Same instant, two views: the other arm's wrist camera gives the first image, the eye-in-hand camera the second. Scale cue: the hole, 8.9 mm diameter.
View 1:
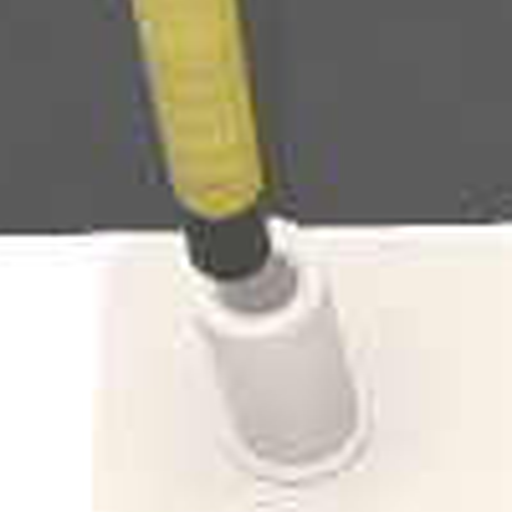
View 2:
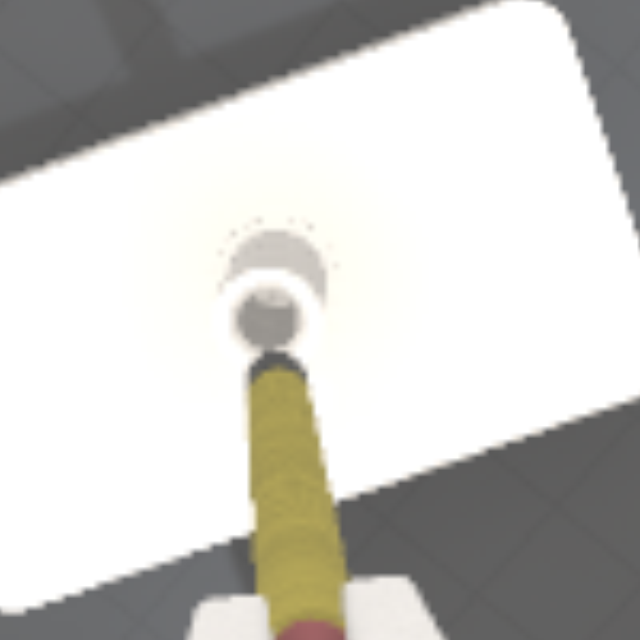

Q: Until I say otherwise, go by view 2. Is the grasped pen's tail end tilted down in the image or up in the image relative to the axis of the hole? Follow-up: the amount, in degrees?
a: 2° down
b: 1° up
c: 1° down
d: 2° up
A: d
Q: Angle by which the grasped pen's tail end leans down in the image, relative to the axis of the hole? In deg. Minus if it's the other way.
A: -2
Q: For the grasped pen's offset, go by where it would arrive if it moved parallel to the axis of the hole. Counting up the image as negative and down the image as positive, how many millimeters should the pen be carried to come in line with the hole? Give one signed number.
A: -5 mm
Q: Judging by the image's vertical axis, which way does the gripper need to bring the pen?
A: Up
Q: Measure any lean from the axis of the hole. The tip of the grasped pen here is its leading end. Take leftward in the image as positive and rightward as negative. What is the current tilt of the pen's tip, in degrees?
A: 4°
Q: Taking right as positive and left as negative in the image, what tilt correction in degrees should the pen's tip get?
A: 4°
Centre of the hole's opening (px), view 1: (255, 276)
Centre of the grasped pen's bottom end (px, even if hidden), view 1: (230, 251)
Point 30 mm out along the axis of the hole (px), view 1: (207, 118)
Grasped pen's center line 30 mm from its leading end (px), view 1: (197, 74)
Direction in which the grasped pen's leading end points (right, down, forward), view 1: [-0.10, 0.40, 0.91]
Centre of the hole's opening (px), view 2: (267, 322)
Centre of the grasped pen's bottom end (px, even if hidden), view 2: (275, 380)
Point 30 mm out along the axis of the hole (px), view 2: (258, 369)
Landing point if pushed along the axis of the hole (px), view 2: (279, 357)
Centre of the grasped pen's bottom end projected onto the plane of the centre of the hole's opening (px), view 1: (252, 318)
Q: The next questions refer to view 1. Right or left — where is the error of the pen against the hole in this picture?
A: Left
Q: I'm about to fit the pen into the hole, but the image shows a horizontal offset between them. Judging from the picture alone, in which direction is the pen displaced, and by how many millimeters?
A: Left, 2 mm.
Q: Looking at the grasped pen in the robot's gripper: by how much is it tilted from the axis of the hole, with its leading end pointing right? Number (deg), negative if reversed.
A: -4
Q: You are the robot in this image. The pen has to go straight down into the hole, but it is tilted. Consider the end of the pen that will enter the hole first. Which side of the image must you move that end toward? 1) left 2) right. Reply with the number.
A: 2
